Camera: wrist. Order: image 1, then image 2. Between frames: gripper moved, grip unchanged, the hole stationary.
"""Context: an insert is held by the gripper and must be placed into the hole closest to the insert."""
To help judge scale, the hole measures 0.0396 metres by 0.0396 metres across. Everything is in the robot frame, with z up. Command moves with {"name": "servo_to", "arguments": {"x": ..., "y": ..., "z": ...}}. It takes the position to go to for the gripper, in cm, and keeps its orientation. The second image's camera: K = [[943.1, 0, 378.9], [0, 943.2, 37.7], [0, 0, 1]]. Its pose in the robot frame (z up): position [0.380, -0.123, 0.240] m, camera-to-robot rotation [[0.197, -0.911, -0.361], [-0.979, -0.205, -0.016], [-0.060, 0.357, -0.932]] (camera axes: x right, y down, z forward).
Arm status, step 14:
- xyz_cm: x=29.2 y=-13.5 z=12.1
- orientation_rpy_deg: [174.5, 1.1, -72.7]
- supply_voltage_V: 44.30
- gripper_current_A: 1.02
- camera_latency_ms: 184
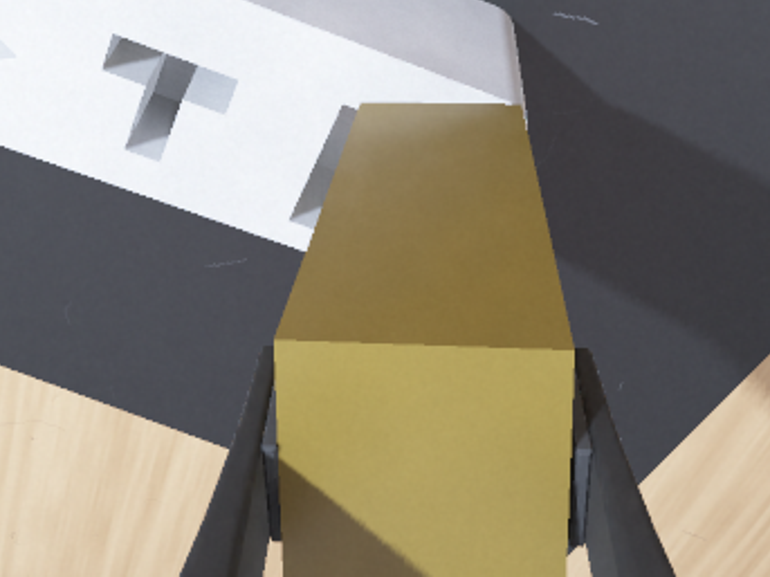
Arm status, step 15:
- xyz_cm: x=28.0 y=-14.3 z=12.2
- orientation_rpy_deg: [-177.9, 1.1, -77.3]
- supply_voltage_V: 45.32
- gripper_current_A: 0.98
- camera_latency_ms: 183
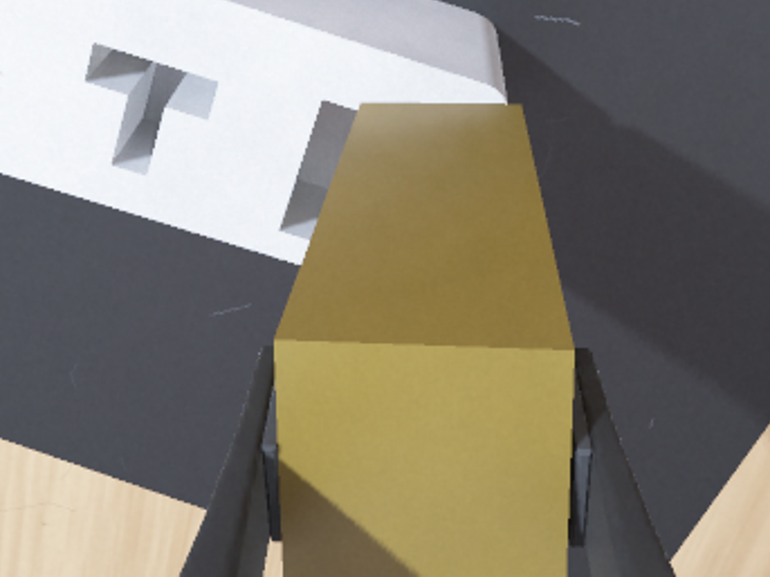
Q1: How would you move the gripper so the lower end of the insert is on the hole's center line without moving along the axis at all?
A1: {"name": "servo_to", "arguments": {"x": 27.0, "y": -12.8, "z": 12.2}}

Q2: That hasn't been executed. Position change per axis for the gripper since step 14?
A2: x=-1.2 y=-0.8 z=0.1
